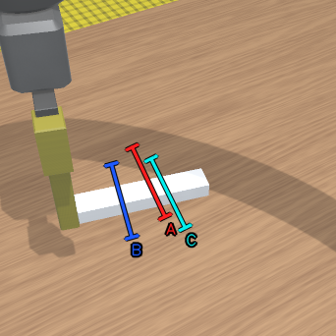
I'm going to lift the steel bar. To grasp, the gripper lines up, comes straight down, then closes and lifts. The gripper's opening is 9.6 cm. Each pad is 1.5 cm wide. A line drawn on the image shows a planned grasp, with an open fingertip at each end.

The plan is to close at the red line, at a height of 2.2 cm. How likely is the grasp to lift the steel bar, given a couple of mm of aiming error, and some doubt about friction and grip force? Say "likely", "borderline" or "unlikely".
unlikely
